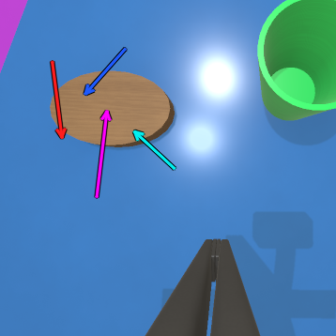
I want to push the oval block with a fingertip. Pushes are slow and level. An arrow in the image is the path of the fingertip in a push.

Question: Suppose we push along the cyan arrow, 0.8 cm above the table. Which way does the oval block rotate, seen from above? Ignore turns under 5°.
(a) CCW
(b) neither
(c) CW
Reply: b
